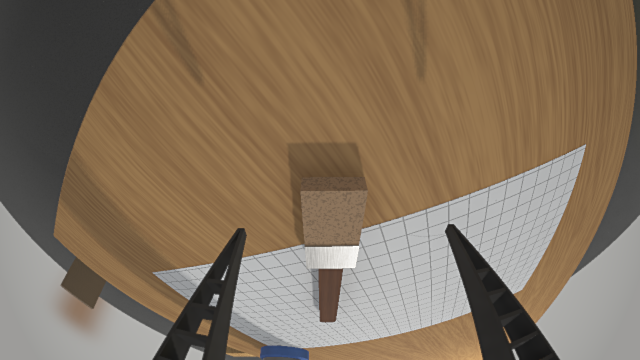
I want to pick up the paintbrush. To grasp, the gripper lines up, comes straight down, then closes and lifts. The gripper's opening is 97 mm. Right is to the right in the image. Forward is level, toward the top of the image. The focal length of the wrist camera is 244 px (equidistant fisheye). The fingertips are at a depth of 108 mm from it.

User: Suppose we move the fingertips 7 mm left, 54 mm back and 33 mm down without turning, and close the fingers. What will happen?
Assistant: It's held firmly, and lifts cleanly.

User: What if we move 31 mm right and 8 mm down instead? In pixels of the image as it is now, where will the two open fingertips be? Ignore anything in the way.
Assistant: (311, 220) and (485, 213)

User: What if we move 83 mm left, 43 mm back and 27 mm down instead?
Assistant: (164, 236) and (288, 244)

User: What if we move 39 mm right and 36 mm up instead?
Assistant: (331, 307) and (531, 274)
